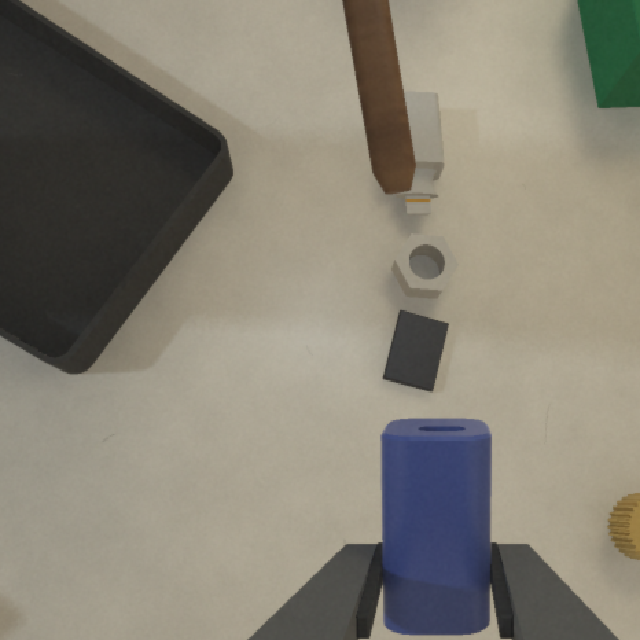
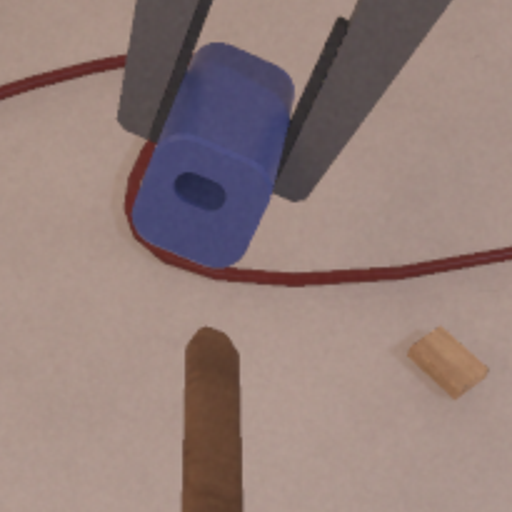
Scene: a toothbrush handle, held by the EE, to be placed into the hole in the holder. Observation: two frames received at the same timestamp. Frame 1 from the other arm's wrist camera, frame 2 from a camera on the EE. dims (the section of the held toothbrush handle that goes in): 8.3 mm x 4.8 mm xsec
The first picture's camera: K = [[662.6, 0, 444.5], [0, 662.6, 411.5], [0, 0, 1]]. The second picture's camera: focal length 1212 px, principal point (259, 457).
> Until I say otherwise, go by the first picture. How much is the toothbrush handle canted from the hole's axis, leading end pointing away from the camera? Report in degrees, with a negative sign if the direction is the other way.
0

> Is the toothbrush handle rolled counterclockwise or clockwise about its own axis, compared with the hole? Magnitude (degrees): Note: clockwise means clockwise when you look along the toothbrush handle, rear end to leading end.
Clockwise, 4°

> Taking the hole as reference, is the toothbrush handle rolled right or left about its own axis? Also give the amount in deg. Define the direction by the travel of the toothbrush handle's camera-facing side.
Left, 4°

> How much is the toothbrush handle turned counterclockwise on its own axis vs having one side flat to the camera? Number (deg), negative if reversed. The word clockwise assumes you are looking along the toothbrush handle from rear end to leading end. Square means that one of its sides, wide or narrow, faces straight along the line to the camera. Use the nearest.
-6

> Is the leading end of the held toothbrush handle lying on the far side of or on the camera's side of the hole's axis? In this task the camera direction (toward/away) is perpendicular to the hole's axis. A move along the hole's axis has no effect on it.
Camera's side

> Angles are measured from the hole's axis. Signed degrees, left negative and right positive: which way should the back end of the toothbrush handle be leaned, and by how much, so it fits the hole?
+9°

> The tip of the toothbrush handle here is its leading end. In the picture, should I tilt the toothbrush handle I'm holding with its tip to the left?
Yes
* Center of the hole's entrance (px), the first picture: (441, 428)
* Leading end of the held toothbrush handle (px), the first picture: (398, 191)
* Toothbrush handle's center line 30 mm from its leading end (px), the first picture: (369, 22)
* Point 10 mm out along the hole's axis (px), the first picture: (441, 380)
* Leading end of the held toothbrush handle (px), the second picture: (212, 336)
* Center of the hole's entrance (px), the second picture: (199, 191)
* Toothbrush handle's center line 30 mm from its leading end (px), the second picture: (212, 481)
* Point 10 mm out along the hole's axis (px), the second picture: (190, 220)
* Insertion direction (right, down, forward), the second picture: [0.13, -0.66, 0.74]
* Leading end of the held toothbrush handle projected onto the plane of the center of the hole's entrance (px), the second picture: (252, 184)
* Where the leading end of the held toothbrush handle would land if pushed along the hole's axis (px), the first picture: (400, 433)
